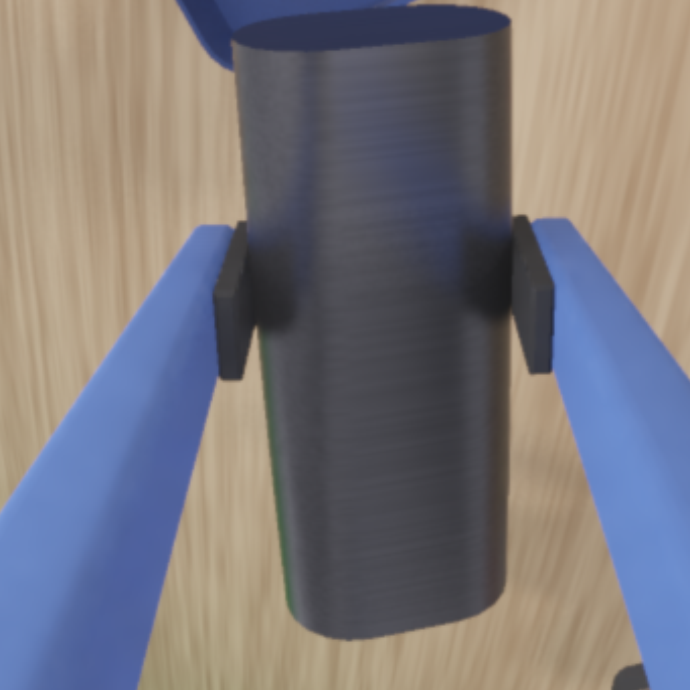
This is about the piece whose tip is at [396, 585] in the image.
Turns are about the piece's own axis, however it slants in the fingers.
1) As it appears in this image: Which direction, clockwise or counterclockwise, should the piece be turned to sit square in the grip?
Clockwise

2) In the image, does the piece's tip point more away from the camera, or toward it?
Away

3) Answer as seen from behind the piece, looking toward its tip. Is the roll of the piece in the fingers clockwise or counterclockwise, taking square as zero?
Counterclockwise

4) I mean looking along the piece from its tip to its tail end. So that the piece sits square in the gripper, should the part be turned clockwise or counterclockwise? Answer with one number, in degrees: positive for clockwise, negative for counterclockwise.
-13.3

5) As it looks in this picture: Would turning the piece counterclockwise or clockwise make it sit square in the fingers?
Clockwise
